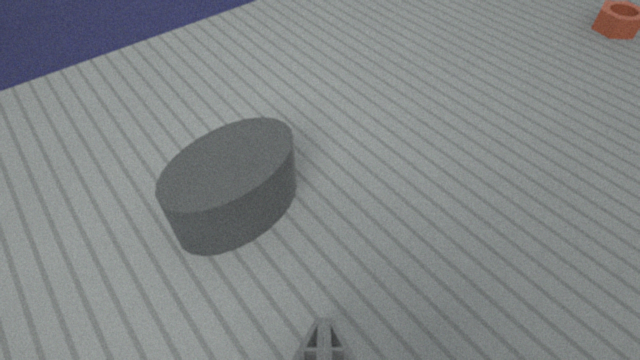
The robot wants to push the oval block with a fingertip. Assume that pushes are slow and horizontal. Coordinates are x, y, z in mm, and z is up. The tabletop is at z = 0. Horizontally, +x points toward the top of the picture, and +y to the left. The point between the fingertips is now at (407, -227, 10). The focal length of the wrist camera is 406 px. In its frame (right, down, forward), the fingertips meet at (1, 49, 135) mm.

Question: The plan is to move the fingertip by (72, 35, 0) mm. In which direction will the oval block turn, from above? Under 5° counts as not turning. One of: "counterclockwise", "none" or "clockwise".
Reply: counterclockwise

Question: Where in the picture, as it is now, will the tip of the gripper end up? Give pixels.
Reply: (244, 169)

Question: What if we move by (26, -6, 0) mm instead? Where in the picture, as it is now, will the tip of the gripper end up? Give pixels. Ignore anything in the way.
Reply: (338, 259)

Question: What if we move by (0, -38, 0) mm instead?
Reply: (439, 328)
